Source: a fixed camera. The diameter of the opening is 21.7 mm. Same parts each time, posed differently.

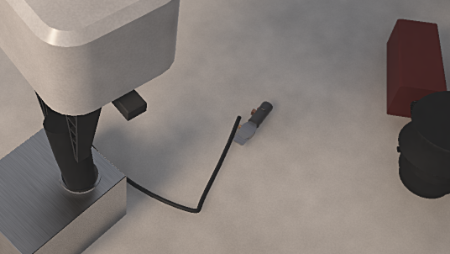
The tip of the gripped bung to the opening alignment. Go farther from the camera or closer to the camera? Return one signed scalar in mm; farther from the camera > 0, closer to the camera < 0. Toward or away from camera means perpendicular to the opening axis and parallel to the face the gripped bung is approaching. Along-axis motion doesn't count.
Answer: +6.4
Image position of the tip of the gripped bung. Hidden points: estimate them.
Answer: [80, 178]
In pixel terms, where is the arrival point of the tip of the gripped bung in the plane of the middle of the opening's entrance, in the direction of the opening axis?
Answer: [81, 183]

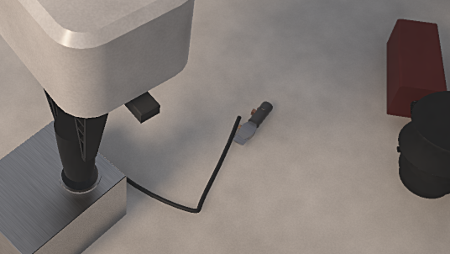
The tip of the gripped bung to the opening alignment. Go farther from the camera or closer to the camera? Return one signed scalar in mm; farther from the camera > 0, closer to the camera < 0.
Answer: 0.0
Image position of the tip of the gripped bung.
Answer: [79, 168]
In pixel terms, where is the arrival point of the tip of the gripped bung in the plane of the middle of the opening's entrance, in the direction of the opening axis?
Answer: [79, 174]

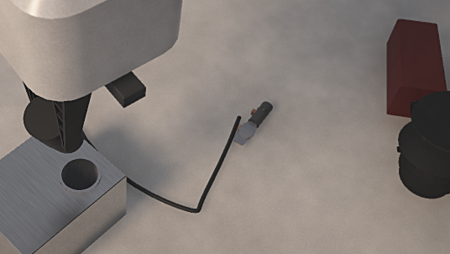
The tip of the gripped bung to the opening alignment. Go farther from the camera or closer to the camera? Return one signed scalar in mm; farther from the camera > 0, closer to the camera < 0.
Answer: +2.6
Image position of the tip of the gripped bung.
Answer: [67, 137]
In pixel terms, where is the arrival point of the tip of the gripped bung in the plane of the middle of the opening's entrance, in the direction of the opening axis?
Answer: [72, 178]

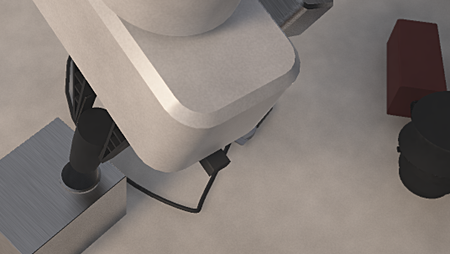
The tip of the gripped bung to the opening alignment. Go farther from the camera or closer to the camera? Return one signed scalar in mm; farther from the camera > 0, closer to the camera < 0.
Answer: -3.4
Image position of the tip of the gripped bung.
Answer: [84, 159]
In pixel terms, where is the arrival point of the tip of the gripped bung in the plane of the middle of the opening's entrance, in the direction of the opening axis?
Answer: [85, 168]

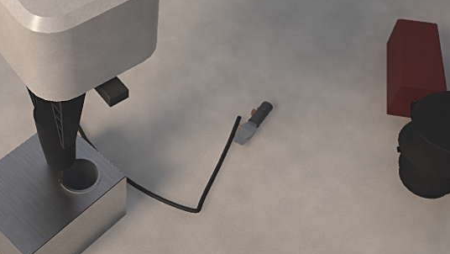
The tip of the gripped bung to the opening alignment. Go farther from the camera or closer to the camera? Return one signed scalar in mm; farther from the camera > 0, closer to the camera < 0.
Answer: -12.2
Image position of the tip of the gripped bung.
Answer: [61, 157]
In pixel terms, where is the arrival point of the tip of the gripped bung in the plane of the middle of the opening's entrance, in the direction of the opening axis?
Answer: [61, 158]

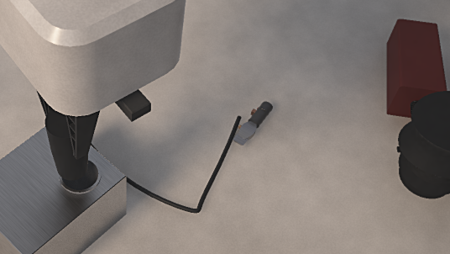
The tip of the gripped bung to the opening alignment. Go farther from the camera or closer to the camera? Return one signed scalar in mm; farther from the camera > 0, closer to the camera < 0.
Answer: +1.1
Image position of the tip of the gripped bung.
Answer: [72, 167]
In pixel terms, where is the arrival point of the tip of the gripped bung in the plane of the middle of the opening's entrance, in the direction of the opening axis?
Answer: [73, 176]
